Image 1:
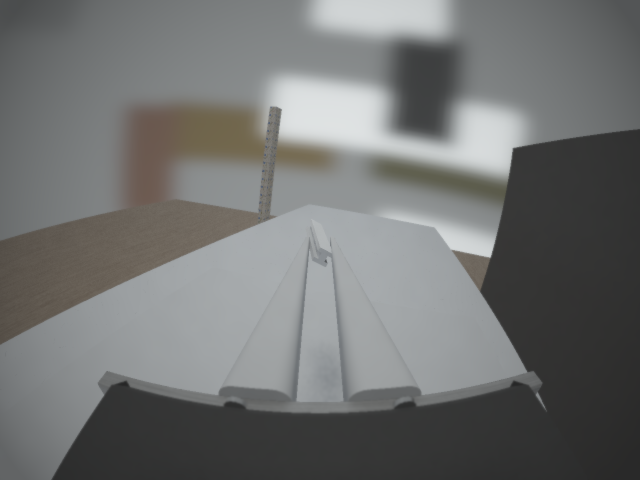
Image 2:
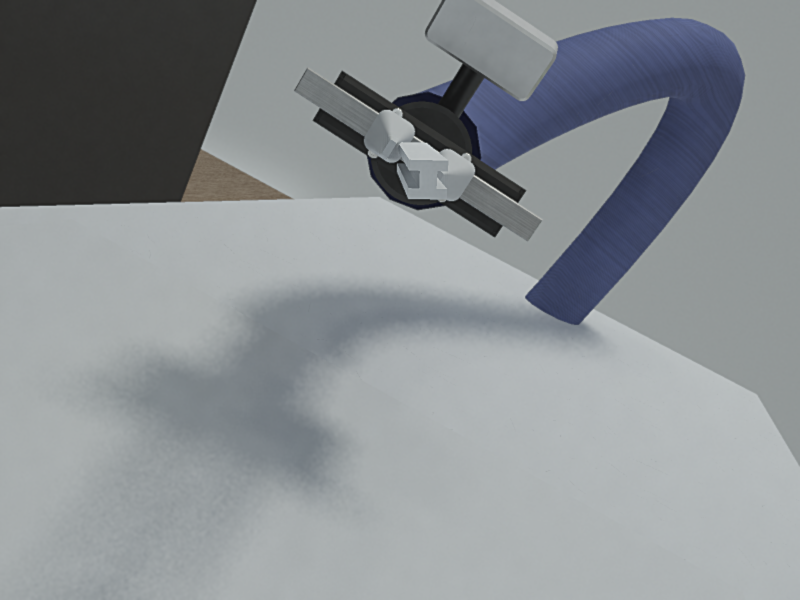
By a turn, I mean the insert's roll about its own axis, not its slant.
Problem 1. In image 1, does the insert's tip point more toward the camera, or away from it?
away
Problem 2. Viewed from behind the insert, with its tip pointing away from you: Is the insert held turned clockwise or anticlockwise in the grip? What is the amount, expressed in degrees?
clockwise, 31°
